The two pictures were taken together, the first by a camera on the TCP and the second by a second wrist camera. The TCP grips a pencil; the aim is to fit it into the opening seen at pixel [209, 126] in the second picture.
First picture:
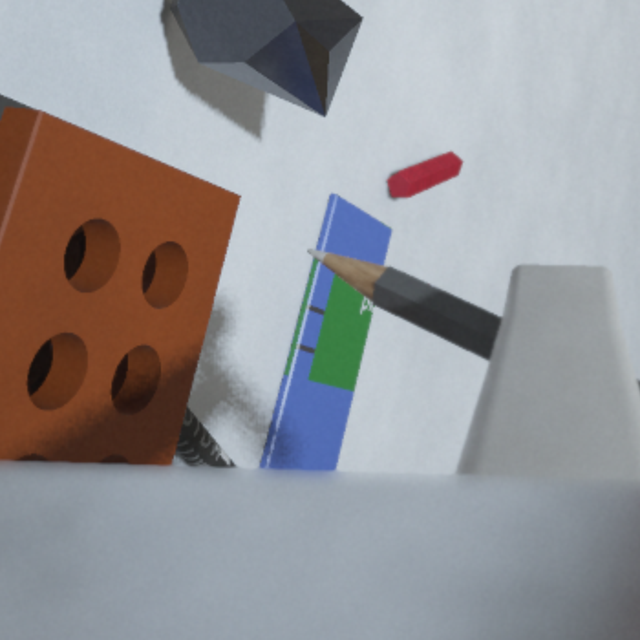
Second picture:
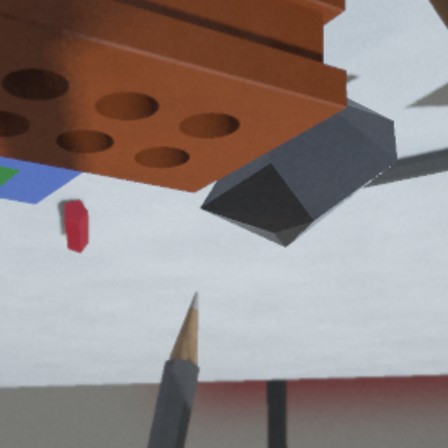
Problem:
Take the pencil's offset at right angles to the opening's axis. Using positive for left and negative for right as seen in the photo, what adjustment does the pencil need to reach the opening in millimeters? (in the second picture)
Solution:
-2.7 mm
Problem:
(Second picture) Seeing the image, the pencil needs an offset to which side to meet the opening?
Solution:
The right
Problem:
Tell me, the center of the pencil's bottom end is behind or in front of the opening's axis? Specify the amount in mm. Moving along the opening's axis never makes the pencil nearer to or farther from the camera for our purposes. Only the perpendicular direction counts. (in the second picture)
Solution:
16.9 mm behind
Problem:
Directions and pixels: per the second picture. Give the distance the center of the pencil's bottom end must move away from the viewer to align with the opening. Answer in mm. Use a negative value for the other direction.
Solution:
-16.9
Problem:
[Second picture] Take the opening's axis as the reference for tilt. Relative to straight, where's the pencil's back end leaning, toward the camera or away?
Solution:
It's leaning toward the camera.
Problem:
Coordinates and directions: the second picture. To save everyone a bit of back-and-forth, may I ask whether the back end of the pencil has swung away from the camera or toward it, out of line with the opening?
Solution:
Toward
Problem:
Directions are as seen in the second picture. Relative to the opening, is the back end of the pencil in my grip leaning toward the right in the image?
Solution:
No
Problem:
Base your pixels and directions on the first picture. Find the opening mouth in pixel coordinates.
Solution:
(93, 255)
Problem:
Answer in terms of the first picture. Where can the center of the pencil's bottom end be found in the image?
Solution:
(308, 250)
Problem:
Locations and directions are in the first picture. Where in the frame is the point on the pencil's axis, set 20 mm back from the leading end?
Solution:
(408, 297)
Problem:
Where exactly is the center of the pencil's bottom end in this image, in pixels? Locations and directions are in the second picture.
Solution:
(196, 292)
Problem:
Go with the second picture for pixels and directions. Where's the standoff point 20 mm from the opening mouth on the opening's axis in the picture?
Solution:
(210, 231)
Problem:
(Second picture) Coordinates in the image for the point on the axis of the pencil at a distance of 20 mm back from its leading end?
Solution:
(178, 384)
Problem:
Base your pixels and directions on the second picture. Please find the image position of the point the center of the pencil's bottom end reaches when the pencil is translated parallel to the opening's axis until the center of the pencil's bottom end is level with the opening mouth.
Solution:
(196, 161)
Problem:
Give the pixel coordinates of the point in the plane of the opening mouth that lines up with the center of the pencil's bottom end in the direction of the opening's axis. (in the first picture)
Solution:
(170, 231)
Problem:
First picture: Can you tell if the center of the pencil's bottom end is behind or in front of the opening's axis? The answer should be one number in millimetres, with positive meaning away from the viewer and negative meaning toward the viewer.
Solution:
16.2
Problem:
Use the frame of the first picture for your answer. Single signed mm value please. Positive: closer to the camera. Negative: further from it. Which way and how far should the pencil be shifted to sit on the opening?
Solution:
16.2
